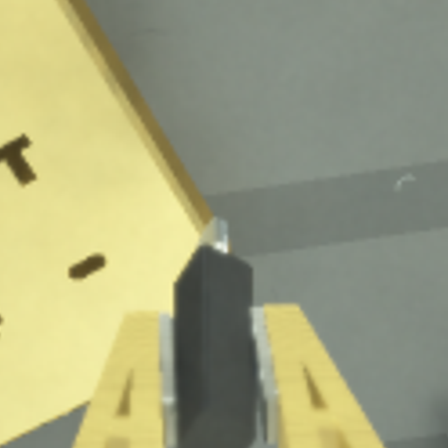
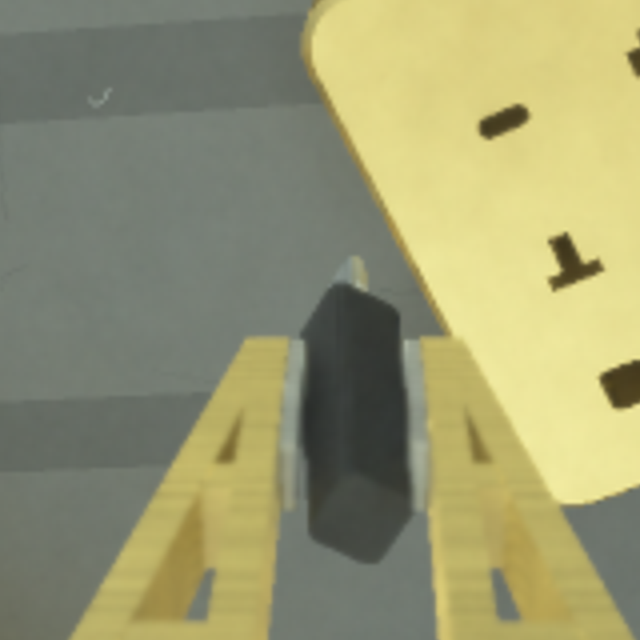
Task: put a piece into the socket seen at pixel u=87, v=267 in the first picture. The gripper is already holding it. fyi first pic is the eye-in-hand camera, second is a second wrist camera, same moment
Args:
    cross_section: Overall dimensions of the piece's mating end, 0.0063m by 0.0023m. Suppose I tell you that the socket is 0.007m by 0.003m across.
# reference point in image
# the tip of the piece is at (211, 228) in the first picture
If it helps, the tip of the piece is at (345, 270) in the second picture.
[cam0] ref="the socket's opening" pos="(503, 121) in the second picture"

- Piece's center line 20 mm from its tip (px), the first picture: (212, 301)
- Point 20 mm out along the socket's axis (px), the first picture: (87, 330)
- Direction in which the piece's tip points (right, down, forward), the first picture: [0.05, -0.52, 0.85]
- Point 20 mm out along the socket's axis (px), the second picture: (514, 181)
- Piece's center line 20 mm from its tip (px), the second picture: (350, 351)
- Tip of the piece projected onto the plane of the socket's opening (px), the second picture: (352, 216)
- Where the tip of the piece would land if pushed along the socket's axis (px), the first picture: (201, 183)

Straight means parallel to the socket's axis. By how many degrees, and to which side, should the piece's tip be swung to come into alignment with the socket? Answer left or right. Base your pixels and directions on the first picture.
5 degrees, left

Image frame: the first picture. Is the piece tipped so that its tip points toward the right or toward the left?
Its tip points toward the right.

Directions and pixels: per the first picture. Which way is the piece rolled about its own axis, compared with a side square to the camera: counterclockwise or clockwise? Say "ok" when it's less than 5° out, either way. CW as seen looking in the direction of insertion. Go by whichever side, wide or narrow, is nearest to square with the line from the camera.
Clockwise

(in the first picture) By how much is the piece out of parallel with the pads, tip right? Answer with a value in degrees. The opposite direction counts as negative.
+2

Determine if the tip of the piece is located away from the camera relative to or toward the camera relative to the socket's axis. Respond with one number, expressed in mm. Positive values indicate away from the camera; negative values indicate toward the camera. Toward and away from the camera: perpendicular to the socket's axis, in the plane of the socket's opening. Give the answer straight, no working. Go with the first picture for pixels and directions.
-12.9

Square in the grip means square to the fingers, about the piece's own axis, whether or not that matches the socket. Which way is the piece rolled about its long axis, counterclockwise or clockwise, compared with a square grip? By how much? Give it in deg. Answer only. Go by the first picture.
31° clockwise

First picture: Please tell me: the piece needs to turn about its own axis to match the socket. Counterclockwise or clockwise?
Clockwise

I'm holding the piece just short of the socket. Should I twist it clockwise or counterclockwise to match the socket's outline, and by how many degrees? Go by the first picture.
Clockwise, 33 degrees.

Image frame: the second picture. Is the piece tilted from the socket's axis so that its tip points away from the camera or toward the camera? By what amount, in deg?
2° away

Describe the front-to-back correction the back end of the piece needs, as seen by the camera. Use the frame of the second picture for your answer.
Leaning away from the camera
